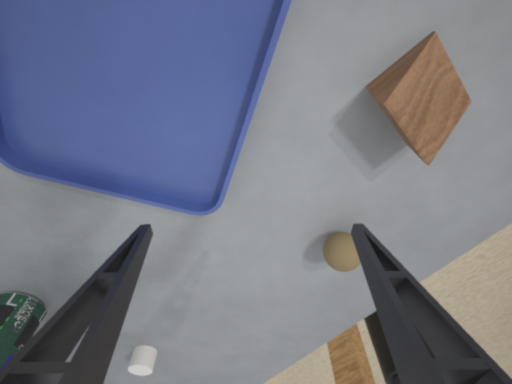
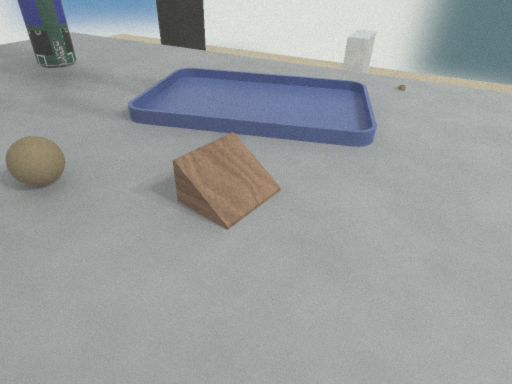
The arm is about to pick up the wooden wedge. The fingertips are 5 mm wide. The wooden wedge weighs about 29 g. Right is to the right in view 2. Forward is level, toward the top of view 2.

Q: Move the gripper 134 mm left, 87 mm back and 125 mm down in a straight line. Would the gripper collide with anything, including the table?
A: Yes.
